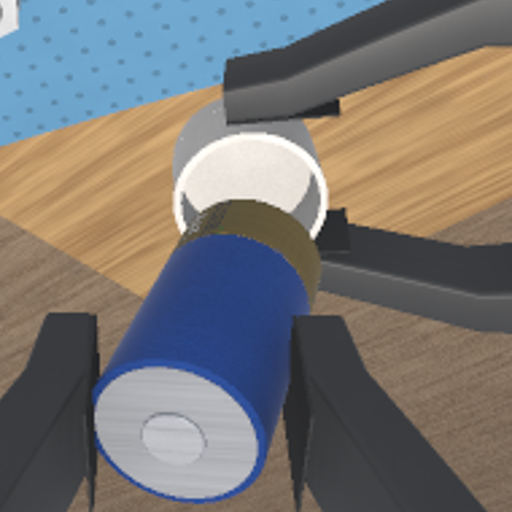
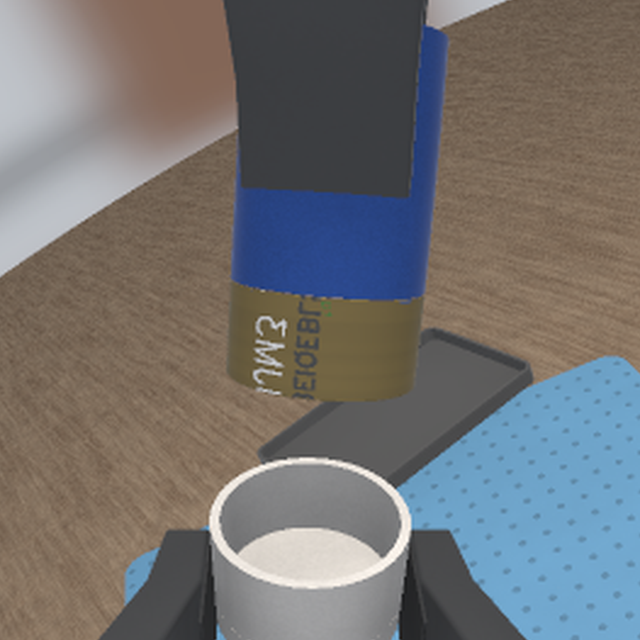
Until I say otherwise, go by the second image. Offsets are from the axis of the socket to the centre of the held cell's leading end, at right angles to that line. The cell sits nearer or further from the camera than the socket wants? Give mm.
Further, 2.4 mm.
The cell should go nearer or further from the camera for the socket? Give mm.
Nearer, 2.4 mm.
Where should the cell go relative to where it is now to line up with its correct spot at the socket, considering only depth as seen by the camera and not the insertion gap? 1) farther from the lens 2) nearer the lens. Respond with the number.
2
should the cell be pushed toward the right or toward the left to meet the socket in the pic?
toward the left
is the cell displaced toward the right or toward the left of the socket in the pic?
toward the right
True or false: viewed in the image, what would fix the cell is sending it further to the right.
False
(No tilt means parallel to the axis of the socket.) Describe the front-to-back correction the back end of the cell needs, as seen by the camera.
Leaning toward the camera
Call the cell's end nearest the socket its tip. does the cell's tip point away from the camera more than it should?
no
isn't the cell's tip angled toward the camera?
yes
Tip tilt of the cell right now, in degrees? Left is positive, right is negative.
+2.8°
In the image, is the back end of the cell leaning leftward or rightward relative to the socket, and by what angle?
Rightward, 2.8°
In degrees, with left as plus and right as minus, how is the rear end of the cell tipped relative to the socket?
-2.8°
